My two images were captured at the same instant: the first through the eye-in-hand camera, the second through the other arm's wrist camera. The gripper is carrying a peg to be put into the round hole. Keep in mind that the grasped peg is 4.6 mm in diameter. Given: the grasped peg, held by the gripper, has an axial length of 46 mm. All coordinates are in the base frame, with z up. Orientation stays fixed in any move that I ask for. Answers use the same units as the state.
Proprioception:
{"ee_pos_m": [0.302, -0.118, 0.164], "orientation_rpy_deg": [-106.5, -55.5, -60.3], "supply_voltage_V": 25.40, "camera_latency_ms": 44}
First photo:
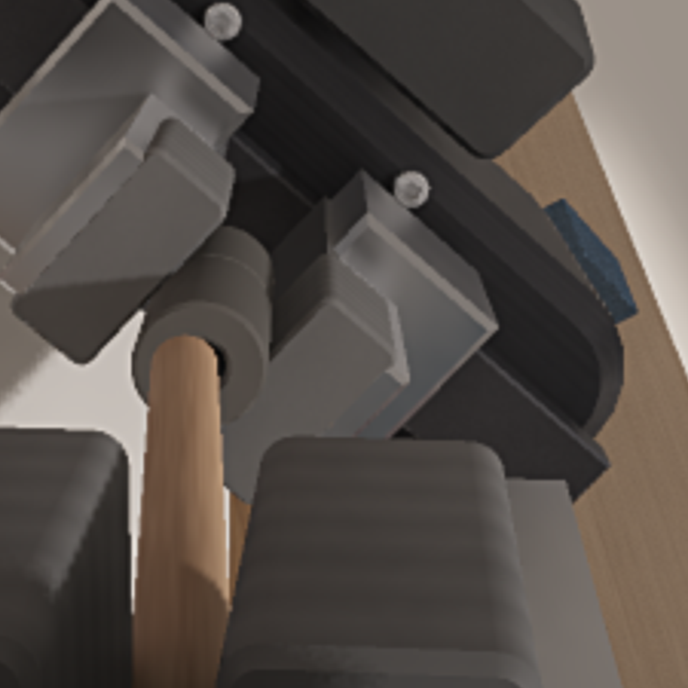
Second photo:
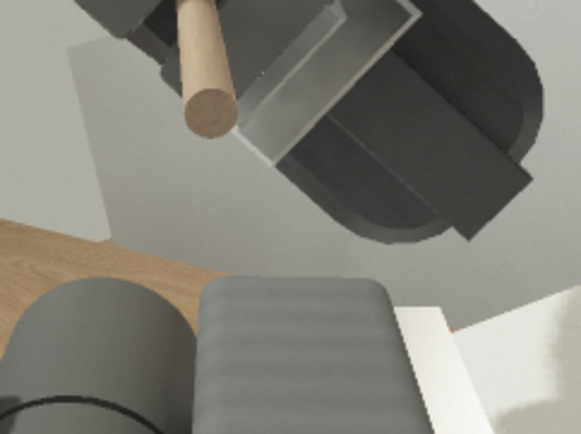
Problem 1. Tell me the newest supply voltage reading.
25.40 V
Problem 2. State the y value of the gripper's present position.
-0.118
